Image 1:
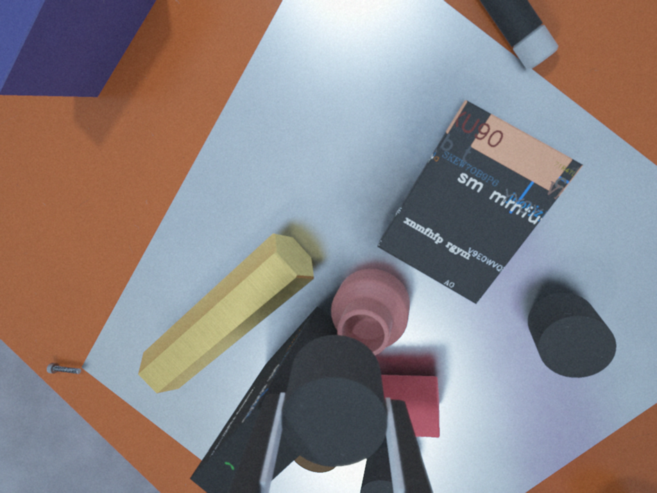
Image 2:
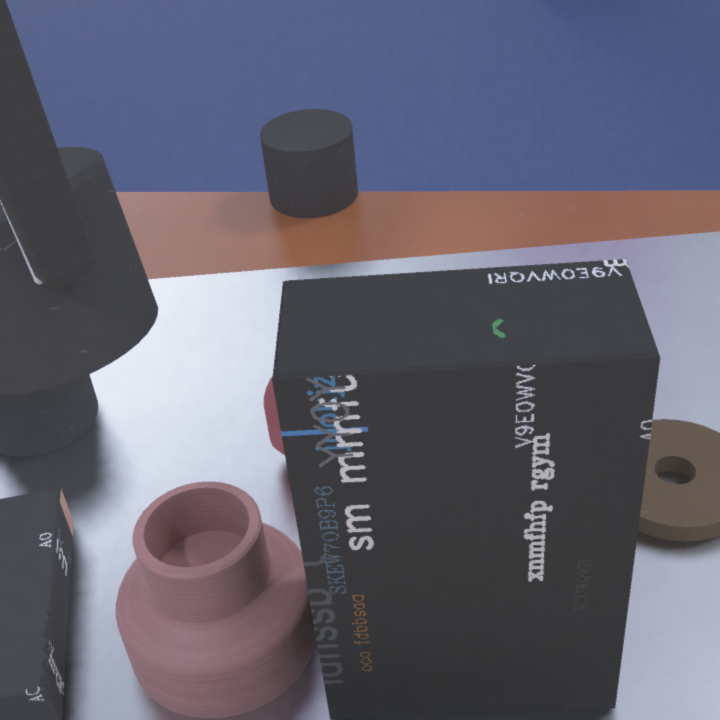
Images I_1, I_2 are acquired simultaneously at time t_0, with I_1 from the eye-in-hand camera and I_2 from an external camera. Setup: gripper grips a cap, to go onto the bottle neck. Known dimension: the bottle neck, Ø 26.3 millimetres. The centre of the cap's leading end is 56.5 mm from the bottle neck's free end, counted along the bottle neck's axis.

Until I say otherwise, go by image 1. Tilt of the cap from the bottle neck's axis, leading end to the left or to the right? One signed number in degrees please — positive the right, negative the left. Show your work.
Leading end at [335, 374]
20 mm back along its center line: [334, 410]
If it were straight, that would be at [322, 410]
The difference has a component of 11.4 px to the right
At about 3.13 px/mm, that's 11.4 / 3.13 = 3.6 mm
Its rear end leans asin(3.6 / 20) = 10° that way, so its leading end points to the left
So: -10
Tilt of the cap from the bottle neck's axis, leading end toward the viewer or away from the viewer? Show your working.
Leading end at [335, 374]
20 mm back along its center line: [334, 410]
If it were straight, that would be at [322, 410]
The difference has a component of 4.2 px toward the viewer
At about 2.48 px/mm, that's 4.2 / 2.48 = 1.7 mm
Its rear end leans asin(1.7 / 20) = 5° that way, so its leading end points away from the viewer
So: Away
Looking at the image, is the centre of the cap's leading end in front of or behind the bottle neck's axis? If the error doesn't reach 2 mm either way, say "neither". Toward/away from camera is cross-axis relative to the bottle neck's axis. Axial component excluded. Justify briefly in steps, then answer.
Image 1: leading end at [335, 374], bottle neck at [362, 334]
Image 2: leading end at [62, 339], bottle neck at [196, 525]
Let g be the gap along the axis, d the offset away from image 1's camera, and s the offset to the right in image 1
s ≈ -5.1 mm
In image 1 it looks 17.1 mm out along the axis: 0.51 g + 0.86 d + 0.02 s = 17.1
In image 2 it looks 35.0 mm out along the axis: 0.7 g + 0.05 d + 0.71 s = 35.0
Solving: g = 56.1 mm, d = -13.3 mm
So: In front
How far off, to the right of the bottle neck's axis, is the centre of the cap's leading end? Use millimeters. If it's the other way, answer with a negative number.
-5.1
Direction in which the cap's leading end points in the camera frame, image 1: [0.04, -0.28, 0.96]
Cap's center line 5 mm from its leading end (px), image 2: [50, 312]
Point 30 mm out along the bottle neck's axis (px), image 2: [168, 416]
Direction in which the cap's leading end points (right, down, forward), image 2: [0.22, 0.84, 0.50]
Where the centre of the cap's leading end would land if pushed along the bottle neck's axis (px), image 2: [135, 566]
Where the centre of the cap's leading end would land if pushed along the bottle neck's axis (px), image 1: [361, 307]
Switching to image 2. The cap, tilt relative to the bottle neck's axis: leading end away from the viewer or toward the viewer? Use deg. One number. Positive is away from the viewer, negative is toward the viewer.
-10
